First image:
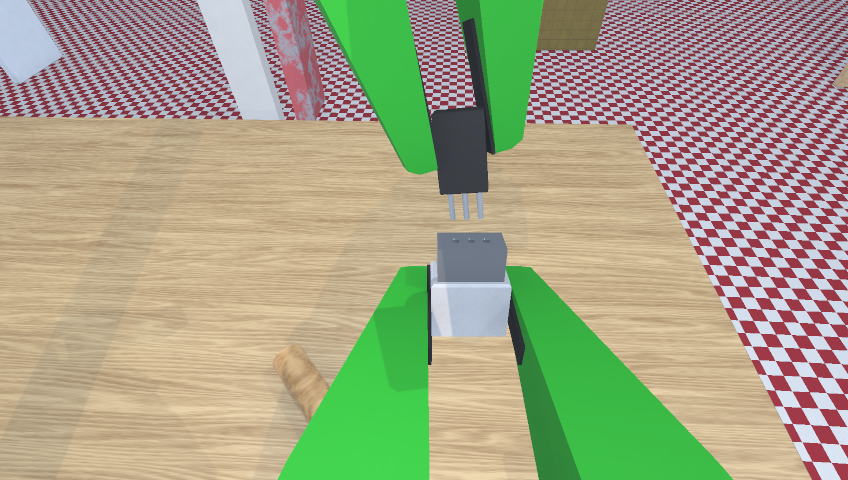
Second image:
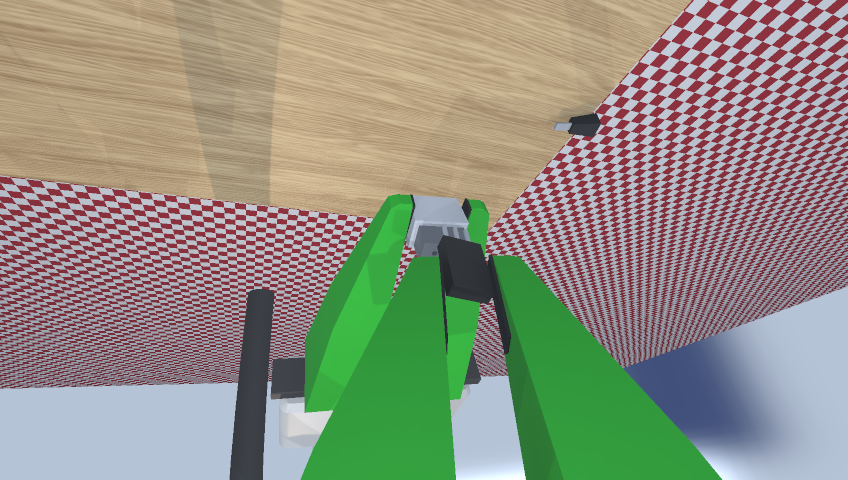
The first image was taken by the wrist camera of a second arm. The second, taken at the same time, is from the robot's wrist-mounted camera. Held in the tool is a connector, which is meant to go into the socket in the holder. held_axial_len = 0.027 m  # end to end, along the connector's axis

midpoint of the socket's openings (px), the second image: x=445, y=253
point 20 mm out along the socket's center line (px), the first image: x=476, y=155
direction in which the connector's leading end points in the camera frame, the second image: [-0.09, -0.64, 0.77]

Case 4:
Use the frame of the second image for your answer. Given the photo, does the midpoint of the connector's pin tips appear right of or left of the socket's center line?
right

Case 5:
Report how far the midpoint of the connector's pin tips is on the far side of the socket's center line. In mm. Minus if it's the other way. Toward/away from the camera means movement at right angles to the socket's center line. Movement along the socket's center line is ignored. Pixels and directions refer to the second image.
-9.1

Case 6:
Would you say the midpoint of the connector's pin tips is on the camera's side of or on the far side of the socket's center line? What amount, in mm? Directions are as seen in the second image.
9.1 mm to the camera's side
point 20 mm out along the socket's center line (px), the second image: x=463, y=302
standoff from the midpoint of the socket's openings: 0.7 mm
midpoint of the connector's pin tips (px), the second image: x=454, y=228
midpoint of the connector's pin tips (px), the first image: x=466, y=218
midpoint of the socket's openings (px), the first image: x=471, y=240

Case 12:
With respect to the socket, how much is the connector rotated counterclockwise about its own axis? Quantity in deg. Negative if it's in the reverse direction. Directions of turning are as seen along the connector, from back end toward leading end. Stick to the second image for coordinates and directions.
-9

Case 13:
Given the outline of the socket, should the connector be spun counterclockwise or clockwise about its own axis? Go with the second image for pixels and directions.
counterclockwise

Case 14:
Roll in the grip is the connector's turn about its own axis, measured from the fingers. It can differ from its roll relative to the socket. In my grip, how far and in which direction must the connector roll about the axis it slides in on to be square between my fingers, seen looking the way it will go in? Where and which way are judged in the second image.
22° counterclockwise

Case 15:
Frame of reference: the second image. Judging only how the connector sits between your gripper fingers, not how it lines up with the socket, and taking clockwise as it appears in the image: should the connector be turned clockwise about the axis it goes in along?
No
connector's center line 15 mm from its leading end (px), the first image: x=462, y=160

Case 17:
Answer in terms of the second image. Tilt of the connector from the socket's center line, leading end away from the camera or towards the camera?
away

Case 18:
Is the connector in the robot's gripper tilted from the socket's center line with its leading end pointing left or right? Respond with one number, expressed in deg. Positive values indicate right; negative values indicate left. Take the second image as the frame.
6
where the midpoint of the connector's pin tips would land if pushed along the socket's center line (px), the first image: x=466, y=220
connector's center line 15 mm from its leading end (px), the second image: x=463, y=262
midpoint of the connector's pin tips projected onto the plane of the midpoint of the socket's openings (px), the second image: x=454, y=227
